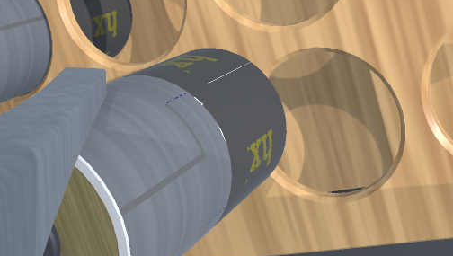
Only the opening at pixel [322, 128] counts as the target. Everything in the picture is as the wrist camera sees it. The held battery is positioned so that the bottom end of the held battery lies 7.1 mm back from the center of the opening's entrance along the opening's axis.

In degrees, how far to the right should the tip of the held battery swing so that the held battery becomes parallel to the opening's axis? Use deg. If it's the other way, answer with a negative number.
0
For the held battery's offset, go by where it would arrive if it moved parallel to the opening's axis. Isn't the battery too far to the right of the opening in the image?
No
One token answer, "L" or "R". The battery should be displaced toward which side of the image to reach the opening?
R
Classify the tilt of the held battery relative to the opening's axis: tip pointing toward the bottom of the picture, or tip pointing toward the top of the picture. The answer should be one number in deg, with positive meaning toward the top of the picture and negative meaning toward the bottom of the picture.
-2
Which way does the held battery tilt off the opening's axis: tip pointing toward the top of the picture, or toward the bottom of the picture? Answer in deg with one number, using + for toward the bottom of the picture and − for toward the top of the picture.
2
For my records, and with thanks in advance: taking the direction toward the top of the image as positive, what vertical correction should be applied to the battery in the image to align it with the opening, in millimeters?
-0.9 mm
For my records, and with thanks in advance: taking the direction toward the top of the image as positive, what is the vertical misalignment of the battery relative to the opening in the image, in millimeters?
+0.9 mm
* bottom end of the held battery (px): (215, 122)
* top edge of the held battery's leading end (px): (216, 48)
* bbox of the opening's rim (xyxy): [252, 53, 399, 199]
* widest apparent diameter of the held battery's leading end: 150 px
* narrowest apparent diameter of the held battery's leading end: 131 px
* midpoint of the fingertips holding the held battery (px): (89, 189)
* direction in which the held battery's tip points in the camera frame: [0.40, -0.27, 0.87]
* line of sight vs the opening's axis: 25°
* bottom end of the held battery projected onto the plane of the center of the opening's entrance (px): (232, 110)
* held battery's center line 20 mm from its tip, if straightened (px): (158, 161)
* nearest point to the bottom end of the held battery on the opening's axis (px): (309, 141)
